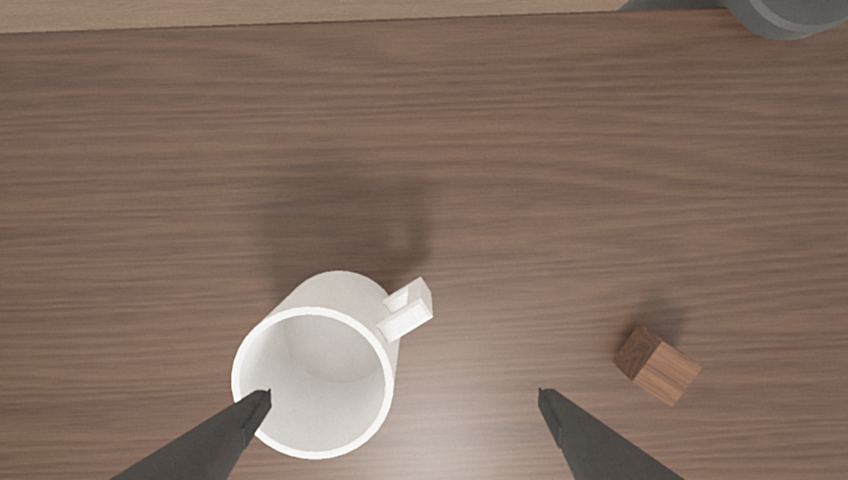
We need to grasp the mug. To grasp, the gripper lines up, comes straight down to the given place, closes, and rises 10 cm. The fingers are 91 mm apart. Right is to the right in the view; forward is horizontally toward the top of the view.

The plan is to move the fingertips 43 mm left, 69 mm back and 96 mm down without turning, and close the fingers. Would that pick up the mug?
No.

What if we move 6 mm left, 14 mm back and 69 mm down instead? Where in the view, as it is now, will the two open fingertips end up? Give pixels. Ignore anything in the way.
(304, 356) and (489, 355)

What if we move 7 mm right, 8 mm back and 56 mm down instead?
(326, 356) and (522, 355)

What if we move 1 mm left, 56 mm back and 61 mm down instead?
(316, 443) and (502, 443)

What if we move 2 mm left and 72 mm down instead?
(314, 327) and (498, 326)

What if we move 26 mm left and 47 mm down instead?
(245, 346) and (452, 346)

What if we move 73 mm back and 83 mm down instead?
(327, 450) and (495, 449)

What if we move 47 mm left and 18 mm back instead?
(137, 447) and (400, 446)
